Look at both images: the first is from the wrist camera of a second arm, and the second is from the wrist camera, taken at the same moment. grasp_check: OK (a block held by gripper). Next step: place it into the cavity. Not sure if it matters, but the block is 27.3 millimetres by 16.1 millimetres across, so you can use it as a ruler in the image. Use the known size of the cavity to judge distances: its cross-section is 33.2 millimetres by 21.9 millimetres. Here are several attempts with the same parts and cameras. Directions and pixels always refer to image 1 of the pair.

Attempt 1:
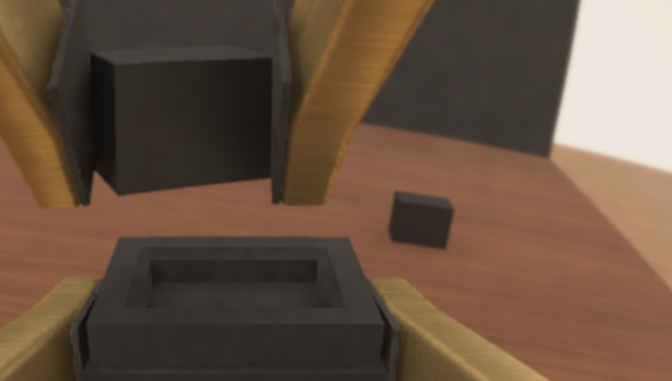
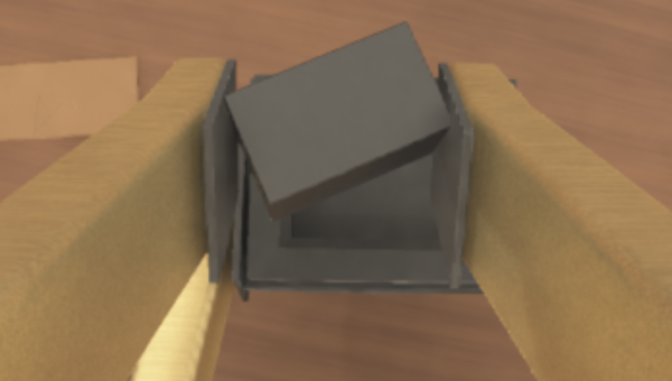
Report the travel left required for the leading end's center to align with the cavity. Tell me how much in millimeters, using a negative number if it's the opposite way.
-9.6
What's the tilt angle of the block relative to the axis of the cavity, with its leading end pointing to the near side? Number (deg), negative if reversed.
0
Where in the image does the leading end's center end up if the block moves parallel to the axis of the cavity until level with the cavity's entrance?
(182, 268)

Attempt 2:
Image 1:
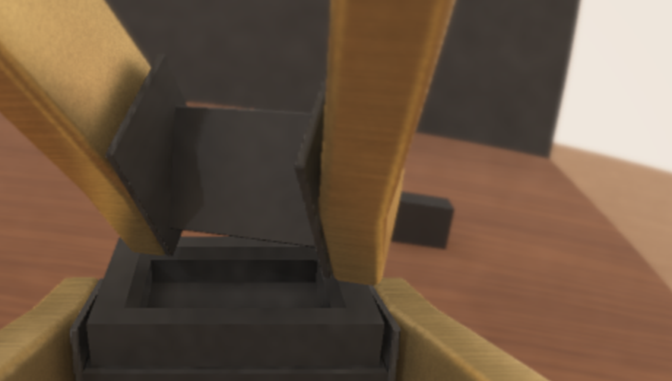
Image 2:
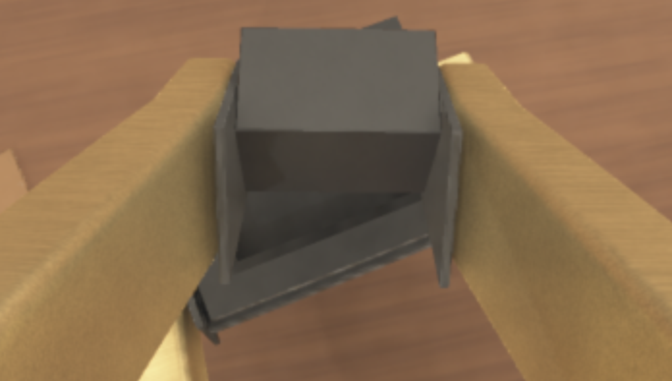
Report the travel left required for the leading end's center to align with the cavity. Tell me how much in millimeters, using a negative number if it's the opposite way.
+4.3
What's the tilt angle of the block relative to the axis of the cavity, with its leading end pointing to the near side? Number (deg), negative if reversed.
+13
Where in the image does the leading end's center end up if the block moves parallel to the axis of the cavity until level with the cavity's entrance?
(258, 275)
